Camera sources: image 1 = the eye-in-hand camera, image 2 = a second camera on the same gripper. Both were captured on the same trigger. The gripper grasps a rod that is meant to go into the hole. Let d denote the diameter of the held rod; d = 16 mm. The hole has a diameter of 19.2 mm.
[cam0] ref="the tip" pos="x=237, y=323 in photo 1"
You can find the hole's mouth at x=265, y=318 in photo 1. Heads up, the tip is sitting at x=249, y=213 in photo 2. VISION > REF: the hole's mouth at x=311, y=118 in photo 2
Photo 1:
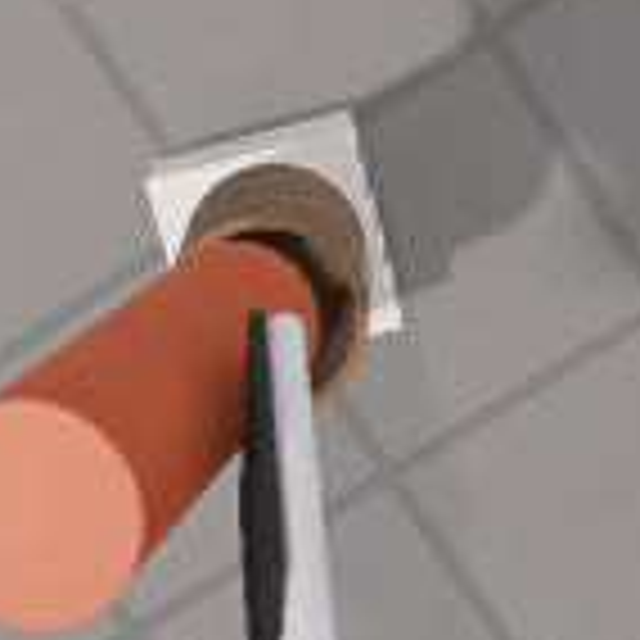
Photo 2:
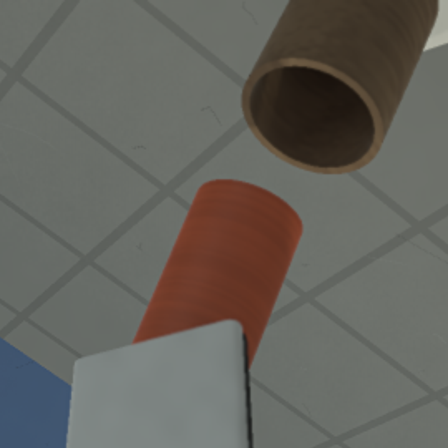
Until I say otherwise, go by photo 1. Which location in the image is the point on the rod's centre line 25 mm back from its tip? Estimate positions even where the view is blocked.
x=172, y=383
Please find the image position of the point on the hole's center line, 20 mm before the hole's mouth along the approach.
x=257, y=373
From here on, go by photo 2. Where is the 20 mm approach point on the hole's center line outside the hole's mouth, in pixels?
x=263, y=216
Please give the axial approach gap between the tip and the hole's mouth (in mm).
17.3
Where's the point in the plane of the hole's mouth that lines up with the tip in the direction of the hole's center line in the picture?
x=290, y=130
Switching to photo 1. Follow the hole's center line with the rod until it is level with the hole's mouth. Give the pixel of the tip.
x=245, y=279
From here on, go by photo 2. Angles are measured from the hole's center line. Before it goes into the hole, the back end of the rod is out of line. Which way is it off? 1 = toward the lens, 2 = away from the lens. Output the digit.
2
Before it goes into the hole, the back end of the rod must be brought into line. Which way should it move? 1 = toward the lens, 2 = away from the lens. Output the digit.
1
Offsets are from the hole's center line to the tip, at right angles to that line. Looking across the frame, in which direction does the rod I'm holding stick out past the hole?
To the left.
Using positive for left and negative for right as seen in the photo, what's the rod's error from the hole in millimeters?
+2.0 mm
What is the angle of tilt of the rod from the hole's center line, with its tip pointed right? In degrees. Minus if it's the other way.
-4
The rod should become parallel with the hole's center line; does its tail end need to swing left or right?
Left
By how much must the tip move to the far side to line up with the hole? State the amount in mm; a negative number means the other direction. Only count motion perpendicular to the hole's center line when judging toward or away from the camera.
-4.2
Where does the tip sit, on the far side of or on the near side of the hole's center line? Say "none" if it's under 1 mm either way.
Far side
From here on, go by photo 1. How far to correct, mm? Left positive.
-2.1 mm
